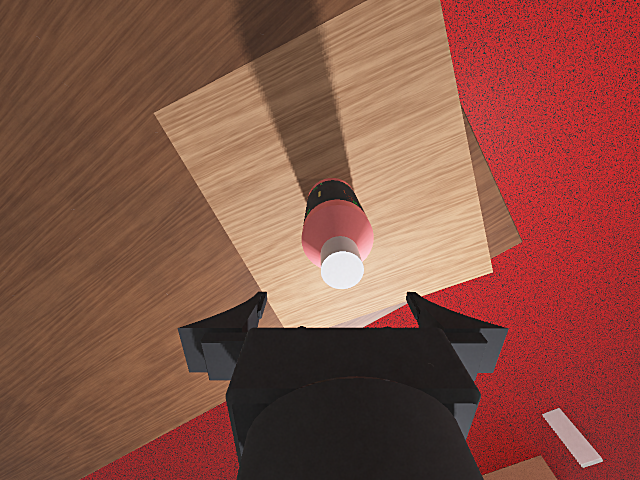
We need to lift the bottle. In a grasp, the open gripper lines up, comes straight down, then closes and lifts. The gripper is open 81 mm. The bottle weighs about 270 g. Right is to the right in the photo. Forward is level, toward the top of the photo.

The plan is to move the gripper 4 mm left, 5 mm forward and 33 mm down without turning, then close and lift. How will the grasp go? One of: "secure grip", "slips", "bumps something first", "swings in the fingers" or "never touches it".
secure grip
